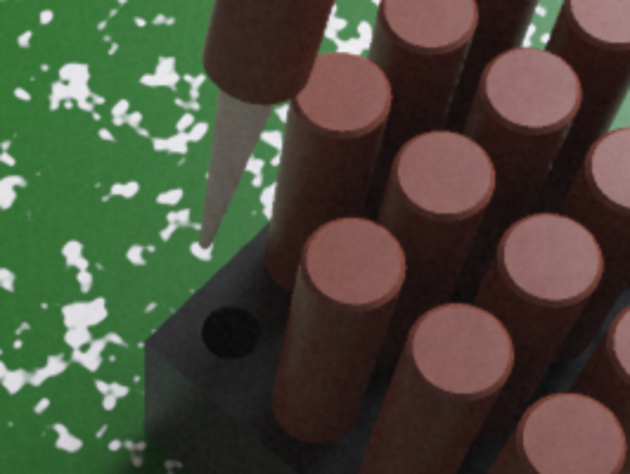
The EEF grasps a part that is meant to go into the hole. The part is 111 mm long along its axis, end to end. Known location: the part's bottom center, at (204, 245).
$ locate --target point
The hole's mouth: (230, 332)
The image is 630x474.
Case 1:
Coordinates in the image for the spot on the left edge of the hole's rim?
(201, 330)

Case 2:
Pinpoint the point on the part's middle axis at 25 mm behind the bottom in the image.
(228, 160)

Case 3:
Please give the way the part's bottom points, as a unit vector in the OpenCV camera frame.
[-0.12, 0.43, 0.89]

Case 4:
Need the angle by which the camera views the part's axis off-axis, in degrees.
38

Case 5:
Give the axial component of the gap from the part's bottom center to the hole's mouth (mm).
36

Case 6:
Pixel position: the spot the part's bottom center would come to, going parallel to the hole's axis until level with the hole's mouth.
(198, 327)

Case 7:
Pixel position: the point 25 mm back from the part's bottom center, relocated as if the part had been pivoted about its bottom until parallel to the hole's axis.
(210, 175)

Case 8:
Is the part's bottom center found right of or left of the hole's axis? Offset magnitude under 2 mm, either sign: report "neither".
left

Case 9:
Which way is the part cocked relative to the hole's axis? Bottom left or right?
left

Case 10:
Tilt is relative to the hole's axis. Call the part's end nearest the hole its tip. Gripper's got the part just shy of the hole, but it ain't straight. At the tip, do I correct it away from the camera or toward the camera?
Away

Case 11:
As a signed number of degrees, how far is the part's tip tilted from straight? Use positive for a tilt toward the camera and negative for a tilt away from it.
+9°
